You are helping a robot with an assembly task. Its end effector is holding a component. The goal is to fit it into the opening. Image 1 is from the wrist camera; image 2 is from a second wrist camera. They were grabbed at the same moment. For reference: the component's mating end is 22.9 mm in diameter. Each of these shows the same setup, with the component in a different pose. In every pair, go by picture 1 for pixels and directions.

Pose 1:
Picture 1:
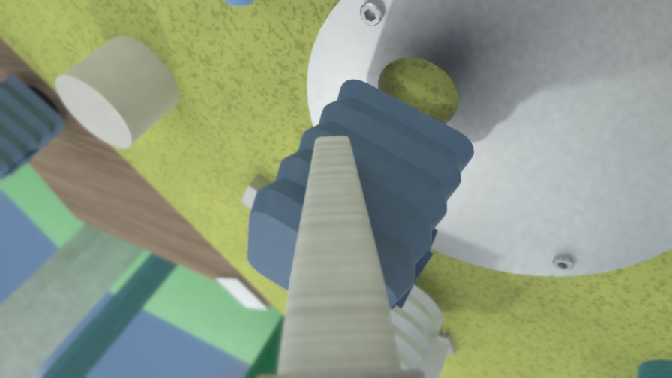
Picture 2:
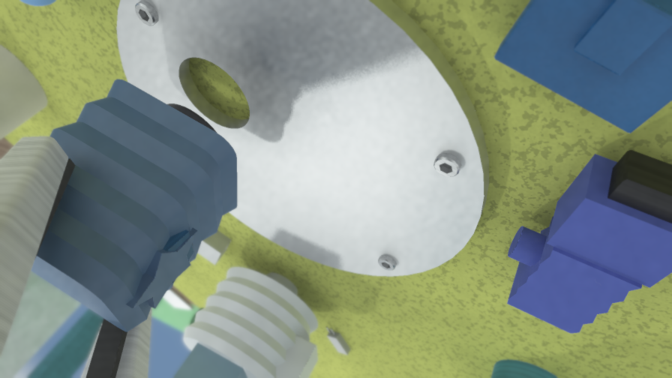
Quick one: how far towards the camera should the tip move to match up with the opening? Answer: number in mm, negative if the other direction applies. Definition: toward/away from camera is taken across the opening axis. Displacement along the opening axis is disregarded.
5.2
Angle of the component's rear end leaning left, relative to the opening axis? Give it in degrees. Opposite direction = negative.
0
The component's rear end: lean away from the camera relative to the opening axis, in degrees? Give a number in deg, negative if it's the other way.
2
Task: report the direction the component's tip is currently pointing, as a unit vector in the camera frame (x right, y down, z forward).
[0.47, -0.71, 0.53]

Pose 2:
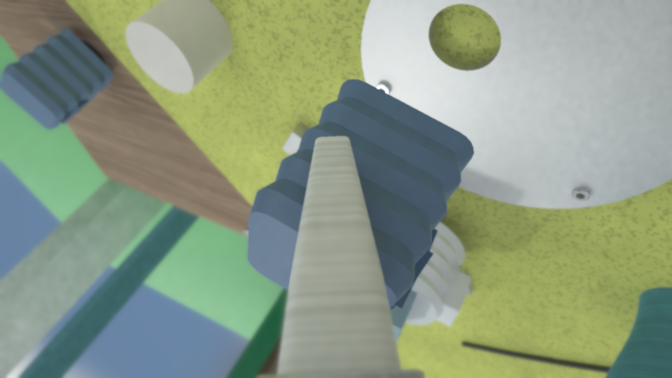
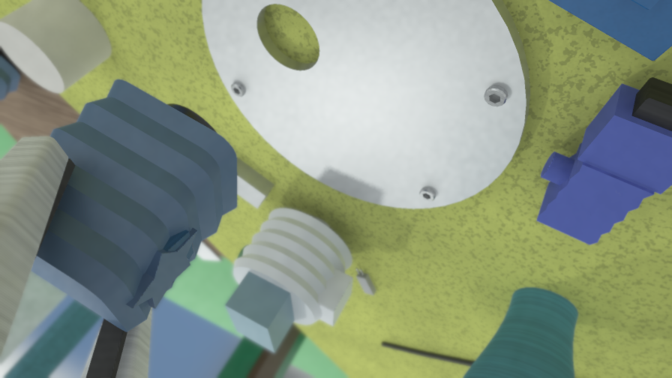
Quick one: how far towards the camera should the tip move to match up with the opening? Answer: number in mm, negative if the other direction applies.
3.5
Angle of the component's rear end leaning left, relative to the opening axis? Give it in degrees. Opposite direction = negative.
0
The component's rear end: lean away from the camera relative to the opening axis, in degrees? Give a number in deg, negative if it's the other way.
0
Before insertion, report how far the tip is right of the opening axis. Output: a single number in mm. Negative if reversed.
-1.1
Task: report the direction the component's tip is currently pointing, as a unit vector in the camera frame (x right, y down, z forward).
[0.47, -0.71, 0.53]
